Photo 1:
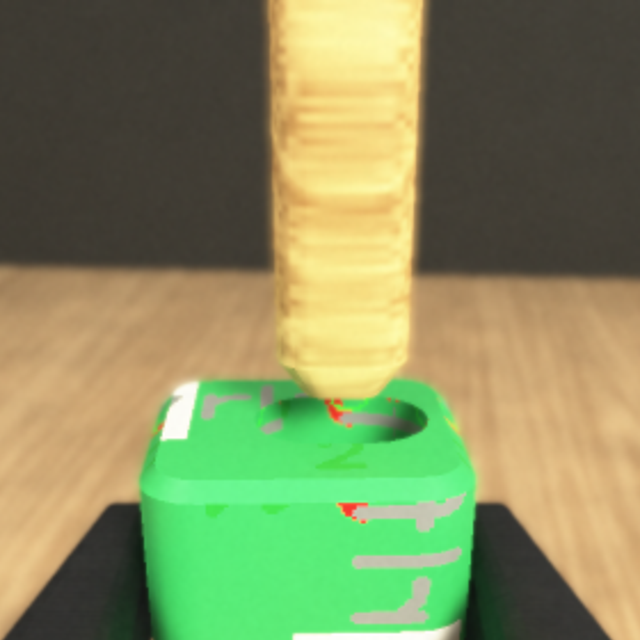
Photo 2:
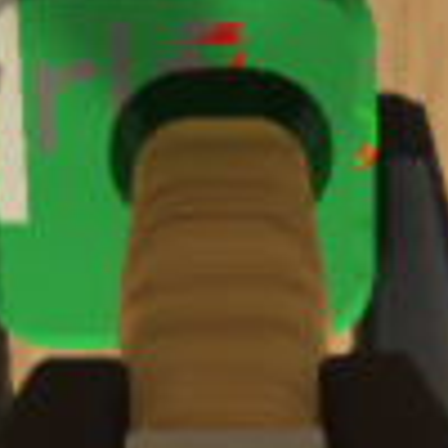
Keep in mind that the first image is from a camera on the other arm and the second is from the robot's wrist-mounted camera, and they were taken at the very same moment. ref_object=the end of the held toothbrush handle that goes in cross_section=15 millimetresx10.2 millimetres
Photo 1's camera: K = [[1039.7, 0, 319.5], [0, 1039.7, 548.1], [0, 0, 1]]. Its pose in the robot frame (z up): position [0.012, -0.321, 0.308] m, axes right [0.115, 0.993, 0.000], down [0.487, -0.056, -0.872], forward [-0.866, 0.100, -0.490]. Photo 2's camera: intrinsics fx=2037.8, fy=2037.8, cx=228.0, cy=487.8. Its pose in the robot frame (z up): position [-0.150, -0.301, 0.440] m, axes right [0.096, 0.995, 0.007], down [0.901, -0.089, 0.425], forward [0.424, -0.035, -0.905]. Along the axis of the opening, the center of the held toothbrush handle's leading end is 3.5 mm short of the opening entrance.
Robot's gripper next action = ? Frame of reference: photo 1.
It's lined up and straight, so guide it straight in.
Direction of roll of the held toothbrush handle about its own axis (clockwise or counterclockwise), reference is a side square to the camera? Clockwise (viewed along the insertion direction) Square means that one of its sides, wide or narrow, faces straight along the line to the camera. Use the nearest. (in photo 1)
counterclockwise
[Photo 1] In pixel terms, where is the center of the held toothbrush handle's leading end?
[341, 390]
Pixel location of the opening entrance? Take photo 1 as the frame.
[341, 418]
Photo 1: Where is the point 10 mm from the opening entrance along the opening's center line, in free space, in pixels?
[342, 334]
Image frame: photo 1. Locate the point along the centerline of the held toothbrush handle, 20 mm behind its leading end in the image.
[343, 210]
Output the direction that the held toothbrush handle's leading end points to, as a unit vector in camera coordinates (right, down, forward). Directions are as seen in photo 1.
[0.00, 0.88, 0.47]
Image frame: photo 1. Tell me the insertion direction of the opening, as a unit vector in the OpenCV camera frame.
[0.00, 0.88, 0.47]
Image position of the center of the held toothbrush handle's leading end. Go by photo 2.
[221, 164]
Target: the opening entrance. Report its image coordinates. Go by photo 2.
[221, 154]
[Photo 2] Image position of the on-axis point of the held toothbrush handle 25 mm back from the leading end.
[222, 249]
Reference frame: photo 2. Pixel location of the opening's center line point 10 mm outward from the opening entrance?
[221, 184]
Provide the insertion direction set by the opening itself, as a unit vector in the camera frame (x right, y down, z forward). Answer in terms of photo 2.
[-0.01, -0.40, 0.91]
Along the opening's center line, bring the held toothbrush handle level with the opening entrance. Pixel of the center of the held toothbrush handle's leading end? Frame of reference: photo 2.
[221, 154]
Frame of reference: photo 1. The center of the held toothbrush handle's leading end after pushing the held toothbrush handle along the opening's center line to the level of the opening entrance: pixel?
[341, 418]
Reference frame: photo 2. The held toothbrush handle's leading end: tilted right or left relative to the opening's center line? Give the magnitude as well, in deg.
0°
